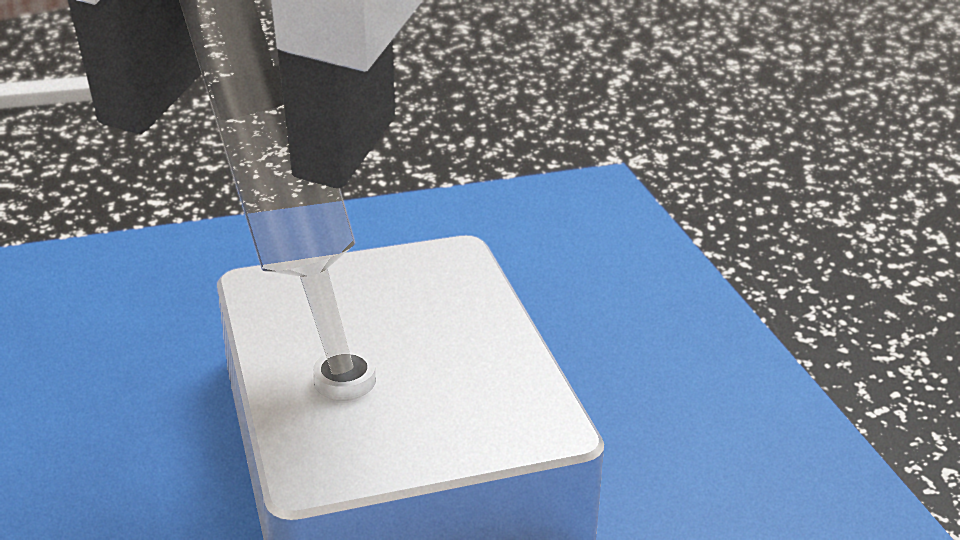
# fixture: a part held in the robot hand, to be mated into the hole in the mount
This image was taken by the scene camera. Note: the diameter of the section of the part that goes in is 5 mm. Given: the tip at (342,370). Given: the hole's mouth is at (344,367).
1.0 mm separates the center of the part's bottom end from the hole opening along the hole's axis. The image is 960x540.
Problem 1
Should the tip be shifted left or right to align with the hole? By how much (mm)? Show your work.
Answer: Tip at (342,370), hole at (344,367)
Gap along the axis ≈ 1.0 mm
Pushed straight in, it lands at (342,374)
Its miss has a component of 1.8 px left
Scale that way ≈ 5.72 px/mm
Offset = 1.8 / 5.72 = 0.3 mm
So: right, 0.3 mm

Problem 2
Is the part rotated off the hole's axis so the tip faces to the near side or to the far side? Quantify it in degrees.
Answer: near side, 21°

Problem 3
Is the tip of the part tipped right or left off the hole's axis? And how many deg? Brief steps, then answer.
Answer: Tip at (342,370)
50 mm back along its center line: (259,91)
If it were straight, that would be at (325,107)
The difference has a component of 67.9 px left
At about 6.34 px/mm, that's 67.9 / 6.34 = 10.7 mm
Its back end leans asin(10.7 / 50) = 12° that way, so its tip points right
So: right, 12°

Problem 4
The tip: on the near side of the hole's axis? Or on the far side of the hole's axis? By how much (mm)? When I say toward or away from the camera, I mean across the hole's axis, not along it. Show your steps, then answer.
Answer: Tip at (342,370), hole at (344,367)
Gap along the axis ≈ 1.0 mm
Pushed straight in, it lands at (342,374)
Its miss has a component of 6.6 px to the near side
Scale that way ≈ 3.42 px/mm
Offset = 6.6 / 3.42 = 1.9 mm
So: near side, 1.9 mm

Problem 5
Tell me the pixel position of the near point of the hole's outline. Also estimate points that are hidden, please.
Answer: (345,381)

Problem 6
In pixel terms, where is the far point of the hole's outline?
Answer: (343,354)

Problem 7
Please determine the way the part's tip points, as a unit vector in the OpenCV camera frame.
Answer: [0.25, 0.94, 0.22]

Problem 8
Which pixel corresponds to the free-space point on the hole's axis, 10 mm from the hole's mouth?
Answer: (341,321)
